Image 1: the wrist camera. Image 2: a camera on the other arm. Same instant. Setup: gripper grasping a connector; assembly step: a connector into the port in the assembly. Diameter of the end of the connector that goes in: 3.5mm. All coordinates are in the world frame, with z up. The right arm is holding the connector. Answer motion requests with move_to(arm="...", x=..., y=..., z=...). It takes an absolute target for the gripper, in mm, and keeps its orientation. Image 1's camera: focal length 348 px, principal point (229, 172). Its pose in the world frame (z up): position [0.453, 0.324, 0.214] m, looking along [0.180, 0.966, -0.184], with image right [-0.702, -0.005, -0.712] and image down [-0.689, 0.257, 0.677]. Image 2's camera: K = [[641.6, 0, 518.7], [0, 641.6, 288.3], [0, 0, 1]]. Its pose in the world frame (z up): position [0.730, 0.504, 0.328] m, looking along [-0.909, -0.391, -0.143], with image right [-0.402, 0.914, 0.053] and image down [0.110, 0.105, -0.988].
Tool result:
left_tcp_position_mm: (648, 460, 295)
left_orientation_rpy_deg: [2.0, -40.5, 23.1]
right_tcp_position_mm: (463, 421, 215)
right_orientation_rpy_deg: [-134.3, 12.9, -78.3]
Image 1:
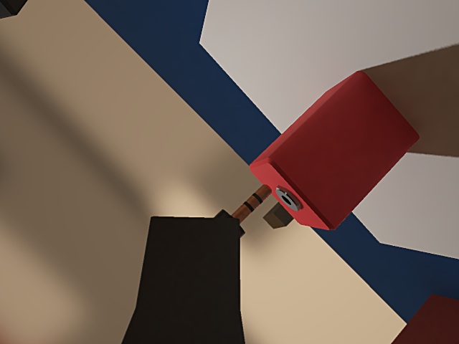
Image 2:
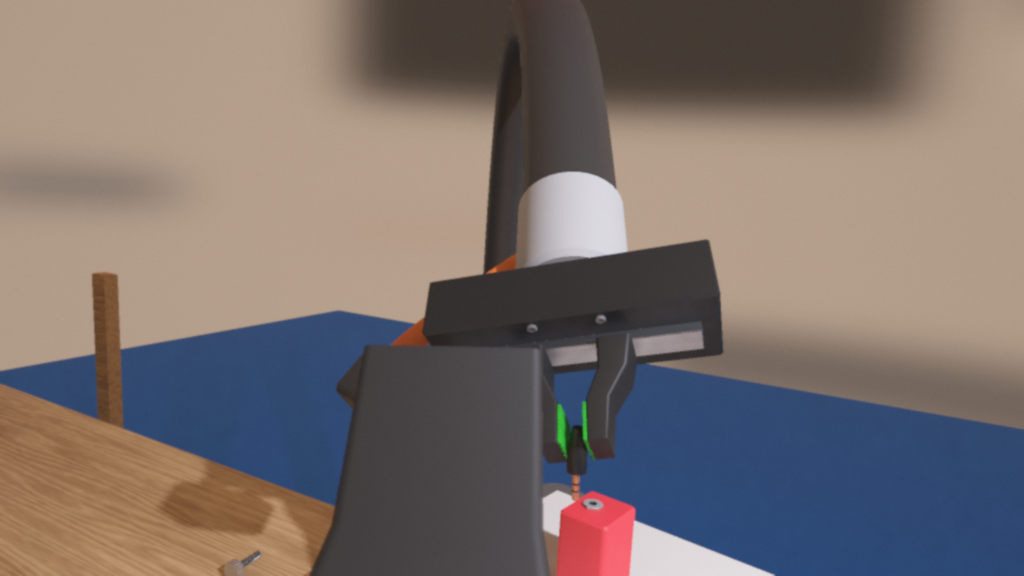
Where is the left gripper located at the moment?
(648, 460, 295)

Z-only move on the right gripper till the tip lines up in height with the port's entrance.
move_to(arm="right", x=463, y=421, z=212)

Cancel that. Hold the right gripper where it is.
move_to(arm="right", x=463, y=421, z=215)
